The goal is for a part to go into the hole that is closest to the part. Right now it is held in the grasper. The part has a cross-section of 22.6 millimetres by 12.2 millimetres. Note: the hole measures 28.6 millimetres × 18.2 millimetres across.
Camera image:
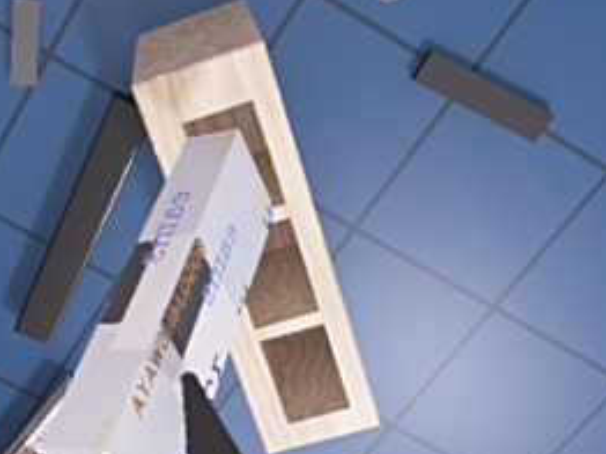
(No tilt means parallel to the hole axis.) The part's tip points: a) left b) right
b
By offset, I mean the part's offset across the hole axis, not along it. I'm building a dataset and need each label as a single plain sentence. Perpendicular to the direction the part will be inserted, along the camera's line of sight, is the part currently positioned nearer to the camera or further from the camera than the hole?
It is positioned nearer to the camera.
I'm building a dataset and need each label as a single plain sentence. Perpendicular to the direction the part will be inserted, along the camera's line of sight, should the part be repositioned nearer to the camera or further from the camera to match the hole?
It should be repositioned further from the camera.
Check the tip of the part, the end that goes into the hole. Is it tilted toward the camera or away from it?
Toward the camera
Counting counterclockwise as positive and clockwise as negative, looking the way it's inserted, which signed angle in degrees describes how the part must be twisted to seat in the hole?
-2.5°
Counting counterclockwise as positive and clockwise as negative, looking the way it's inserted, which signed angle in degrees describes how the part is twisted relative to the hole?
2.5°
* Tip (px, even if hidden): (232, 172)
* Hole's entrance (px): (234, 164)
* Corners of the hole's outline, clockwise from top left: (181, 123), (253, 99), (286, 204), (217, 225)
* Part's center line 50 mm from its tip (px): (163, 345)
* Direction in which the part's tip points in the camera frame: [0.34, -0.65, 0.68]
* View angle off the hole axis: 20.4°
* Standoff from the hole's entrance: 23.5 mm
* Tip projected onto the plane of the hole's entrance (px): (226, 138)
